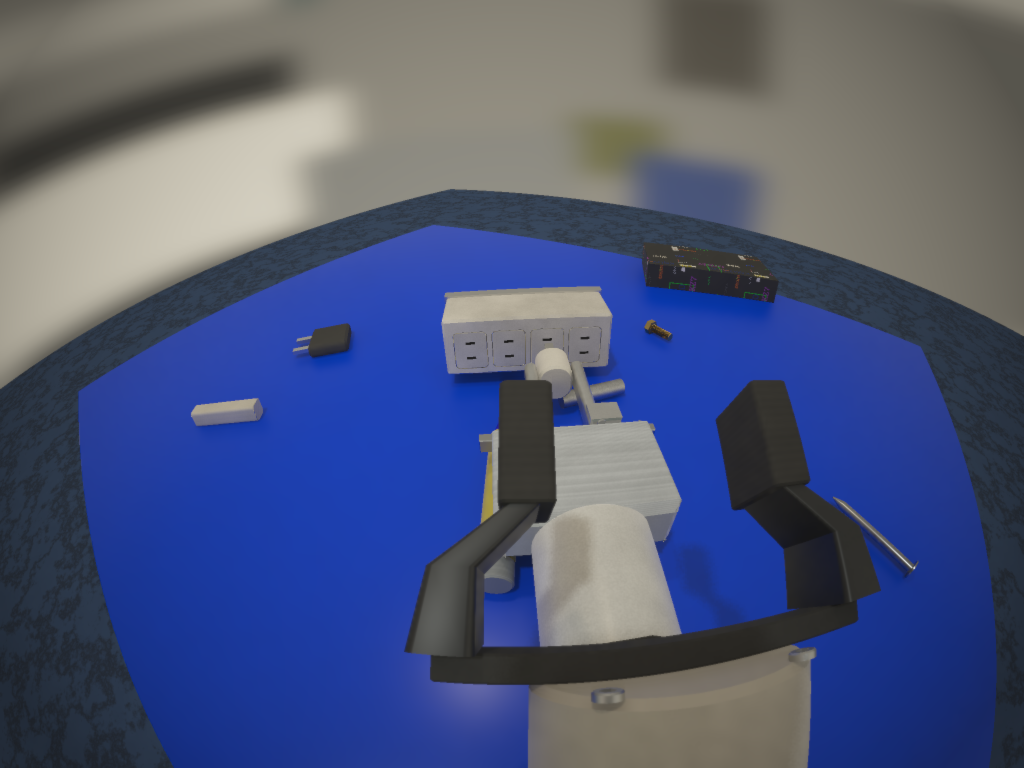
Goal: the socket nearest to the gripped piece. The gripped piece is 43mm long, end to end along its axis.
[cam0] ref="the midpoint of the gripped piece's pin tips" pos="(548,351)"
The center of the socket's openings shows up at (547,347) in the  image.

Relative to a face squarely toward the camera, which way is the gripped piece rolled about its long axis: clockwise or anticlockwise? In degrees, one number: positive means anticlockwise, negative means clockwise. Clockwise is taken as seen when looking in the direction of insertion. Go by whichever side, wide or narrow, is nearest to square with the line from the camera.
-12
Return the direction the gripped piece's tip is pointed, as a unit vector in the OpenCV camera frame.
[-0.04, -0.57, 0.82]
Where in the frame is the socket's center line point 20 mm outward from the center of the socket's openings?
(550,360)
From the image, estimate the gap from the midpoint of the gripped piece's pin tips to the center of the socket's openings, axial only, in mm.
6
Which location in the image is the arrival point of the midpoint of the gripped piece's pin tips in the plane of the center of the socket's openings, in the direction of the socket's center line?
(547,347)
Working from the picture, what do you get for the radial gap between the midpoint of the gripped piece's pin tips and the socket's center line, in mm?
0
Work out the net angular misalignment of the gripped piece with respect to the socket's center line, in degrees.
0
